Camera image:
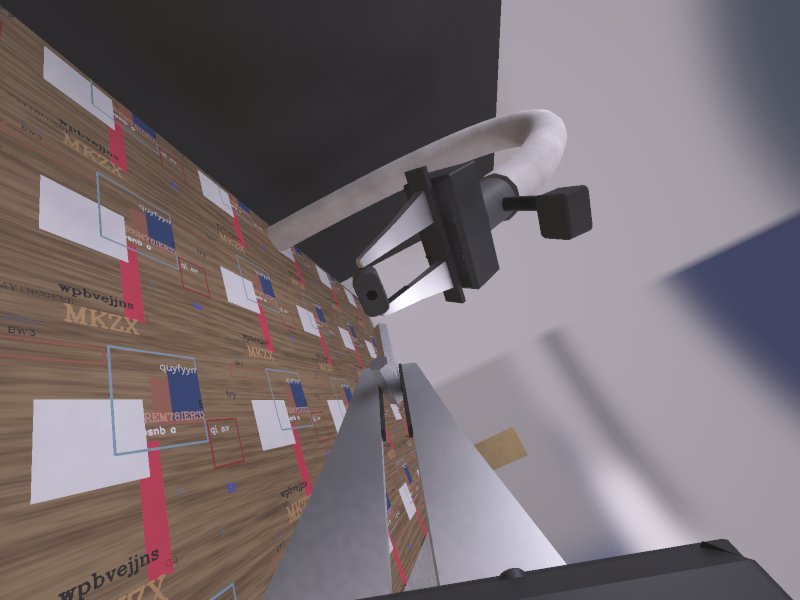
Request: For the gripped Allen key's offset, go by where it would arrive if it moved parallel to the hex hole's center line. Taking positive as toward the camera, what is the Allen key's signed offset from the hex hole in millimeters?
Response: +5.4 mm
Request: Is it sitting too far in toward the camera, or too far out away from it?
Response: Too far in toward the camera
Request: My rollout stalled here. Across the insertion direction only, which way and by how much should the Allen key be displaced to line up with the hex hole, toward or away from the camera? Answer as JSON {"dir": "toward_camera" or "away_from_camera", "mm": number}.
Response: {"dir": "away_from_camera", "mm": 5.4}
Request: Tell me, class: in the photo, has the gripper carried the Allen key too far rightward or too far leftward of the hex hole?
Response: It has carried it too far rightward.
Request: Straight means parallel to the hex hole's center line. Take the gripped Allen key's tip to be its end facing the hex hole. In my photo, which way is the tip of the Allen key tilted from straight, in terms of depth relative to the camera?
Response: Toward the camera
